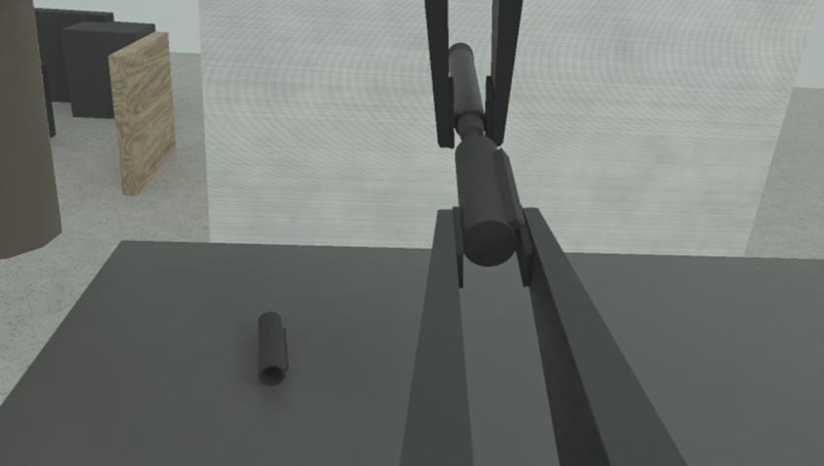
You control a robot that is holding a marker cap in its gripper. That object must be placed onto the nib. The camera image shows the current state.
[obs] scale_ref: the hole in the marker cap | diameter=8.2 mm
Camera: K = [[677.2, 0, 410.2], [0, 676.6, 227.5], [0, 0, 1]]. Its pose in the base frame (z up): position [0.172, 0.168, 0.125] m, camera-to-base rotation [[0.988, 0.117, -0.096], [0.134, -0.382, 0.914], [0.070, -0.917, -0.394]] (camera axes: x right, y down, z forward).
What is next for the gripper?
It's lined up and straight, so slide it straight on.

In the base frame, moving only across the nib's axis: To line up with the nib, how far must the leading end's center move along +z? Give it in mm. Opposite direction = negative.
0

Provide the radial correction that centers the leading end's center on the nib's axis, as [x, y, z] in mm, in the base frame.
[-0.4, 0.0, -0.2]

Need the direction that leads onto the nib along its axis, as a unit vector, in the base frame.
[-0.12, 0.98, 0.14]

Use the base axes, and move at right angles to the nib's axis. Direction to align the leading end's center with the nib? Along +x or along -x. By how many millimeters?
0 mm

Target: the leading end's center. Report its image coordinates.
(476, 154)

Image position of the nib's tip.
(473, 143)

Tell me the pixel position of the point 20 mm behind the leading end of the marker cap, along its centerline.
(481, 192)

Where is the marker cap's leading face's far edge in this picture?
(479, 173)

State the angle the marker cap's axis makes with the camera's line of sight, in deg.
25°

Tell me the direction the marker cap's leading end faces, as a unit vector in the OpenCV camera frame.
[0.02, -0.52, 0.86]

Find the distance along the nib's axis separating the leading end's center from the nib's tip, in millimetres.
7 mm

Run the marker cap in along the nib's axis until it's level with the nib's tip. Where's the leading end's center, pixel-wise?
(474, 143)

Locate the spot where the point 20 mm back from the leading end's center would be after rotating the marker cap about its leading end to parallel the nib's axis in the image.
(482, 192)
